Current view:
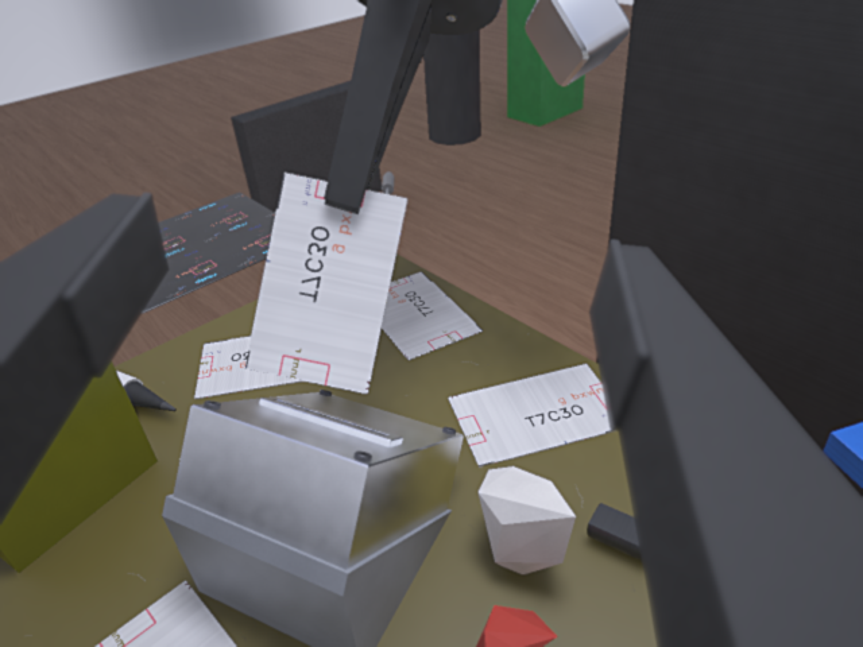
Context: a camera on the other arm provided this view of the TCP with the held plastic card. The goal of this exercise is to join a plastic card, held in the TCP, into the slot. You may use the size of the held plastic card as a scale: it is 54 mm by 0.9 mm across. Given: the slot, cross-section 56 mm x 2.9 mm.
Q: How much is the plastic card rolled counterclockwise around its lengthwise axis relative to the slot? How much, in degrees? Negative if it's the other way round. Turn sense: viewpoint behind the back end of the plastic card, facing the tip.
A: 23.7
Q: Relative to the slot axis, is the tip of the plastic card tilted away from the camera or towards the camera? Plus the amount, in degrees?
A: 1.1° towards
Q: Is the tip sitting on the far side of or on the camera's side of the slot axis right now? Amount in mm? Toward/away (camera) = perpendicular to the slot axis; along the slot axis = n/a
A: Unclear from this view: somewhere between 4.0 mm to the far side and 16.0 mm to the far side. A closer look or another angle would help.
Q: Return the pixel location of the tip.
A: [306, 381]
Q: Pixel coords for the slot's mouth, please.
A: [329, 417]
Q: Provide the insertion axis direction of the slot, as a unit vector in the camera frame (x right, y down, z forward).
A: [-0.21, 0.98, 0.05]
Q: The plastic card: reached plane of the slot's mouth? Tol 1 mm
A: No
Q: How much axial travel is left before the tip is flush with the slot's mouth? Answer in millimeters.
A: 10.6 mm
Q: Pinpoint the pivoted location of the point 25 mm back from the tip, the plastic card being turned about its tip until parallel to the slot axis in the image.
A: [317, 324]
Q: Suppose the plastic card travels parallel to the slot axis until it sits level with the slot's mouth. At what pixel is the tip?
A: [301, 404]
